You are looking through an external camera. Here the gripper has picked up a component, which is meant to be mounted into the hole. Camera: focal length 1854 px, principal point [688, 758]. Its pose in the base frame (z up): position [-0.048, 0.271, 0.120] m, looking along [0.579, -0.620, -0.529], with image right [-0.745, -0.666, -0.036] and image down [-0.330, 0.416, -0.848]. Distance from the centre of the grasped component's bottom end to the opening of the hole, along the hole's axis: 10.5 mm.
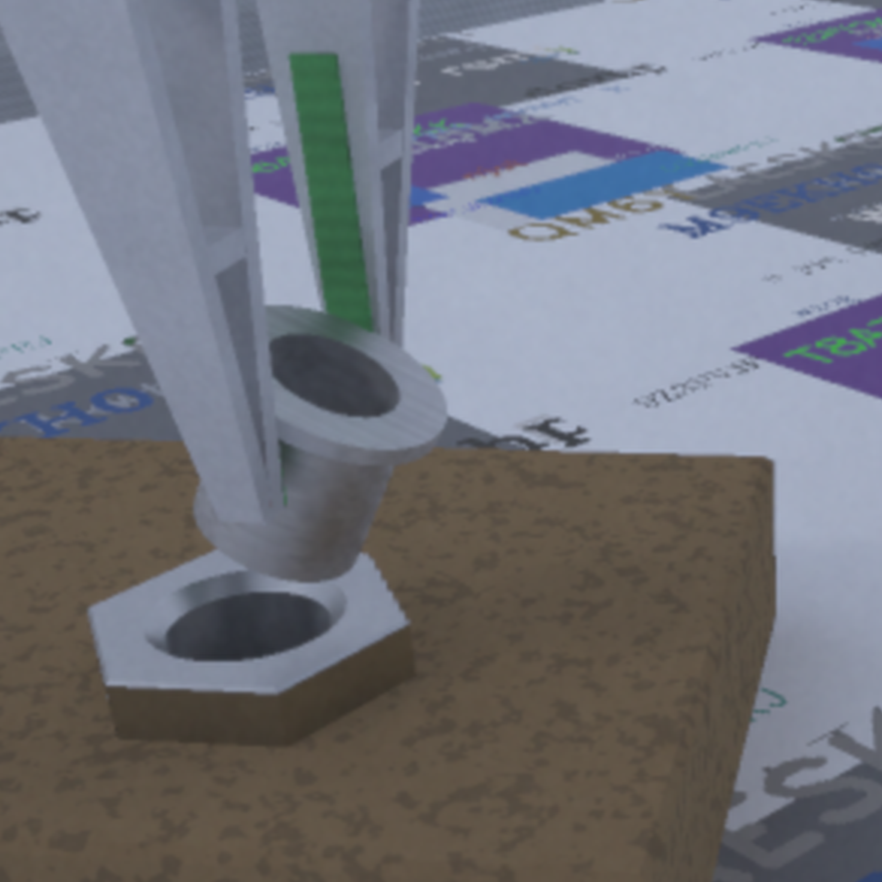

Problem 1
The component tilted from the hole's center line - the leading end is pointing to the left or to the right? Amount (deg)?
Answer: 23.3° left

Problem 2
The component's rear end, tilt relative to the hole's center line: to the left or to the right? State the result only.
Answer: Right

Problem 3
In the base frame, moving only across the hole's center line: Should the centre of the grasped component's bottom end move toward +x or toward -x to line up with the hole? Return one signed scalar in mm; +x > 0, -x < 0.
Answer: 4.6

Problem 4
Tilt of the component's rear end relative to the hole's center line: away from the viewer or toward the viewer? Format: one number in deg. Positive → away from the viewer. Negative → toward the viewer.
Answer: -14.4

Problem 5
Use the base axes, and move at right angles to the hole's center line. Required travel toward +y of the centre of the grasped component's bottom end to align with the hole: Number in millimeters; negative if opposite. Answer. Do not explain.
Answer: 2.9

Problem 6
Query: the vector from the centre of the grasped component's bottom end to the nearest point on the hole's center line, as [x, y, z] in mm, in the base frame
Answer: [4.6, 2.9, 0.0]

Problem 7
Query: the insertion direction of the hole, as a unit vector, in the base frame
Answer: [0.00, 0.00, -1.00]

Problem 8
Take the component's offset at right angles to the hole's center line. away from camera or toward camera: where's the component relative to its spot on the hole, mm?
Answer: toward camera, 2.3 mm

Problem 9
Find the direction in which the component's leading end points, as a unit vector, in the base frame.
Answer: [0.41, 0.21, -0.89]
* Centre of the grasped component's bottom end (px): [277, 527]
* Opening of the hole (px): [245, 613]
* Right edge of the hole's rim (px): [328, 600]
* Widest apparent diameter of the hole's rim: 169 px
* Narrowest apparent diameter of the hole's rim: 73 px
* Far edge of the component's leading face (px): [276, 479]
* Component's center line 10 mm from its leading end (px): [305, 452]
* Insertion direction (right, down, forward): [0.04, 0.85, 0.53]
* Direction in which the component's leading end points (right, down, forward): [-0.41, 0.71, 0.58]
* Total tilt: 27.2°
